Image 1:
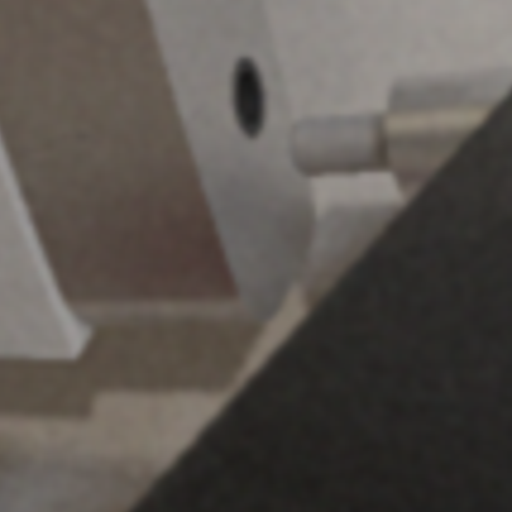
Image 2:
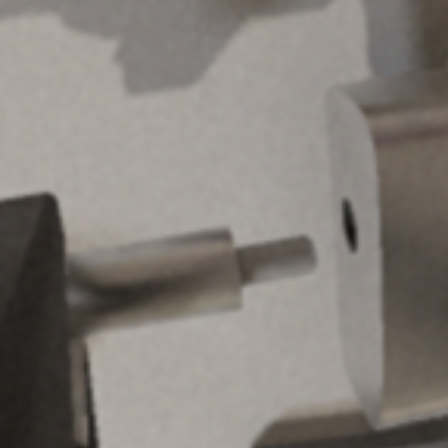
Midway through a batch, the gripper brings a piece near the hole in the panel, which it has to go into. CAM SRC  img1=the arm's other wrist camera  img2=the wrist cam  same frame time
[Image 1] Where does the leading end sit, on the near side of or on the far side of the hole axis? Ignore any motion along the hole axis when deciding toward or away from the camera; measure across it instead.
Near side
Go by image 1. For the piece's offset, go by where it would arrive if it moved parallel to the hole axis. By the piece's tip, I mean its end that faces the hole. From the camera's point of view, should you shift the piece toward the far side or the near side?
The far side
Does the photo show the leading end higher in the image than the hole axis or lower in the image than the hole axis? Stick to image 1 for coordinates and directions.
Lower
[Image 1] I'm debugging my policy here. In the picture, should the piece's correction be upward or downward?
Upward
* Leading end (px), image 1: [296, 147]
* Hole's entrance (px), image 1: [248, 97]
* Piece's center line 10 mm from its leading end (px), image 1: [397, 140]
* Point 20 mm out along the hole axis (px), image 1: [437, 80]
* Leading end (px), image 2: [313, 253]
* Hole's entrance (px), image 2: [349, 225]
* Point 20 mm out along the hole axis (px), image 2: [216, 249]
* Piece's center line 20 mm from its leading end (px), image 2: [168, 279]
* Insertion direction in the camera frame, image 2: [0.98, -0.16, -0.11]
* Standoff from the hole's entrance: 8 mm
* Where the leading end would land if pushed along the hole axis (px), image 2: [368, 243]
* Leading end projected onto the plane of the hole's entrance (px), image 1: [221, 153]
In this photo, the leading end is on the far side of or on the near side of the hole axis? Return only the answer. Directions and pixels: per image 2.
Near side
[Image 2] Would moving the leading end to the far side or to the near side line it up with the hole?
Far side
